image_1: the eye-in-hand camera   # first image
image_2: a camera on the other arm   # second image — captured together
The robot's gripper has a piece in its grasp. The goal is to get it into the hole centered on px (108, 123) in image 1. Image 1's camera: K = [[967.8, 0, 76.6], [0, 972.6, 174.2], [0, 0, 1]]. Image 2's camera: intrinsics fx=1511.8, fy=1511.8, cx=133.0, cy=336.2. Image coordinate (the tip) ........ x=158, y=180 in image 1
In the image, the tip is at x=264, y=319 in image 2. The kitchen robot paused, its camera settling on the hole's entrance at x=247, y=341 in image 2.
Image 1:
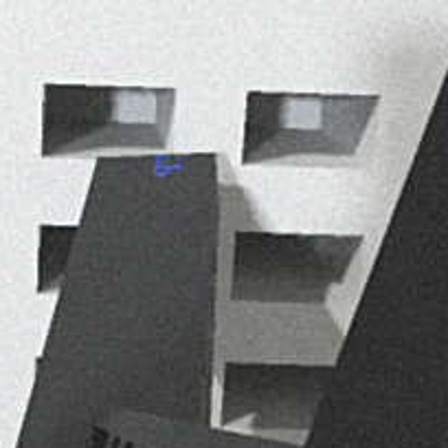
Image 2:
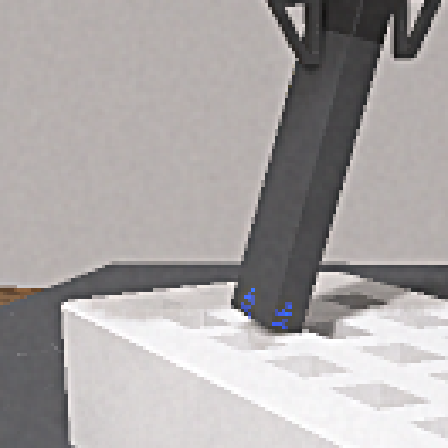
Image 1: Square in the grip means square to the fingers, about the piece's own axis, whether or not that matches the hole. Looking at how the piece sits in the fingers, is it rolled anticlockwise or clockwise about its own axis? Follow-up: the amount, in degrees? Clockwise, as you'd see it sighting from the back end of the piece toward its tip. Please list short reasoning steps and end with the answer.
Across its tip, its midline runs from x=100, y=183 to x=217, y=178
Square in the fingers, that would run from x=102, y=163 to x=214, y=198
So it's rolled about 22° anticlockwise
Answer: anticlockwise, 22 deg
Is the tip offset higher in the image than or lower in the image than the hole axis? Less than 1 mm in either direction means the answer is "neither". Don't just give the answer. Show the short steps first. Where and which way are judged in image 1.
Tip at x=158, y=180, hole at x=108, y=123
Gap along the axis ≈ 2.4 mm
Pushed straight in, it lands at x=156, y=176
Its miss has a component of 53.4 px toward the bottom of the picture
Scale that way ≈ 7.59 px/mm
Offset = 53.4 / 7.59 = 7.0 mm
Answer: lower
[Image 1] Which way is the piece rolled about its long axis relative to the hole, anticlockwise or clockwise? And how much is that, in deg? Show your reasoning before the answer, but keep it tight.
Across its tip, its midline runs from x=100, y=183 to x=217, y=178
Matched to the hole, that would run from x=100, y=175 to x=217, y=186
So it's rolled about 8° anticlockwise
Answer: anticlockwise, 8 deg
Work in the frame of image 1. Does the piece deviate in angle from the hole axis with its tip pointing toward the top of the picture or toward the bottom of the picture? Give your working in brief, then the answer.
Tip at x=158, y=180
30 mm back along its center line: x=136, y=323
If it were straight, that would be at x=185, y=255
The difference has a component of 72.6 px toward the bottom of the picture
At about 9.54 px/mm, that's 72.6 / 9.54 = 7.6 mm
Its back end leans asin(7.6 / 30) = 15° that way, so its tip points toward the top of the picture
Answer: up
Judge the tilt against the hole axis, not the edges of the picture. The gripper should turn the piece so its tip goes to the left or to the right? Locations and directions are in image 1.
So the tip goes to the left.
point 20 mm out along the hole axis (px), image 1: x=115, y=157
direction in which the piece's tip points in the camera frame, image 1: [0.15, -0.47, 0.87]
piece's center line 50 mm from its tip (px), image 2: x=333, y=71
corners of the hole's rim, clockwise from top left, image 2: x=207, y=336, x=252, y=331, x=289, y=345, x=242, y=351
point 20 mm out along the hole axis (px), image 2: x=243, y=238
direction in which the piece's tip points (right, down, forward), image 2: [-0.24, 0.94, 0.23]
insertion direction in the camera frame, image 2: [0.05, 0.98, 0.19]
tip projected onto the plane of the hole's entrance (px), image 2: x=265, y=331
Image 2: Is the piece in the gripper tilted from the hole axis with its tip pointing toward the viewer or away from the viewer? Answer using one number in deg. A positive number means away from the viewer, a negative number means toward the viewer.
2
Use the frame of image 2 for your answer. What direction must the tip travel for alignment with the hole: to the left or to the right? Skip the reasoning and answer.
left
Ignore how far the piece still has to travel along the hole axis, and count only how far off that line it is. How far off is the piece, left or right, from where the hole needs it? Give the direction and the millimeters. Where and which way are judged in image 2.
3.5 mm right
